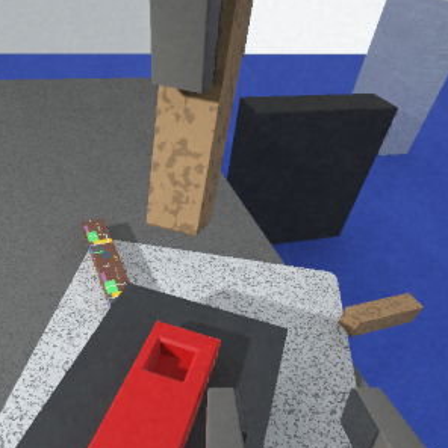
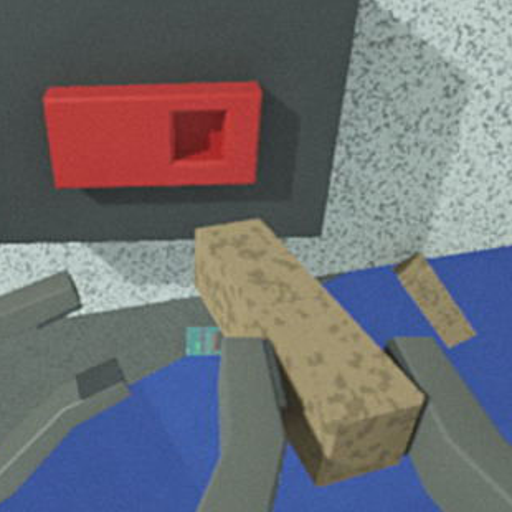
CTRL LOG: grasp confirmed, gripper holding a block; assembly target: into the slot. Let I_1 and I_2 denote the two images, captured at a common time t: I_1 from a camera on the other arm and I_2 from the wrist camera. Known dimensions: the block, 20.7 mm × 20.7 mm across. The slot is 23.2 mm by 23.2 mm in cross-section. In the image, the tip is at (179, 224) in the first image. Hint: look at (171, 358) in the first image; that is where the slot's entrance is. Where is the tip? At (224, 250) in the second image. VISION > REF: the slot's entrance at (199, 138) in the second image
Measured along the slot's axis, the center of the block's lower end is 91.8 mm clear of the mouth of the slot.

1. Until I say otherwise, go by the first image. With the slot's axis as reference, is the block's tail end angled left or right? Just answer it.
right
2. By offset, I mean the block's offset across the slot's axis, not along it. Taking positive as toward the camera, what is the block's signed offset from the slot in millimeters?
-1.8 mm
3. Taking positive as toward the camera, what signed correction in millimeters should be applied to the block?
+1.8 mm
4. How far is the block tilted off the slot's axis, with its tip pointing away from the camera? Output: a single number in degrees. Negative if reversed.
-16
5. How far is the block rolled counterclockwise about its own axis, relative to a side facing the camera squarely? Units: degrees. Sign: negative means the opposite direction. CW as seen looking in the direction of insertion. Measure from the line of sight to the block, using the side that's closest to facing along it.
-17
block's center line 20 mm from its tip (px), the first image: (187, 172)
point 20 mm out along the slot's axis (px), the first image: (173, 338)
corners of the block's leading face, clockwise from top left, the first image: (149, 224), (166, 213), (207, 224), (194, 236)
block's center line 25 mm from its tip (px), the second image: (260, 298)
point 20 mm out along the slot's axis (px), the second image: (203, 157)
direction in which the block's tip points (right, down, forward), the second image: [-0.29, -0.52, 0.81]
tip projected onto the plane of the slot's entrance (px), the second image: (203, 137)
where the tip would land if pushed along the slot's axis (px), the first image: (171, 356)
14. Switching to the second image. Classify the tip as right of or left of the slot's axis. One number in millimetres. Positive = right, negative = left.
1.8
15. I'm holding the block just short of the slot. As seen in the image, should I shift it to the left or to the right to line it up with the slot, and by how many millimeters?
To the left, 1.8 mm
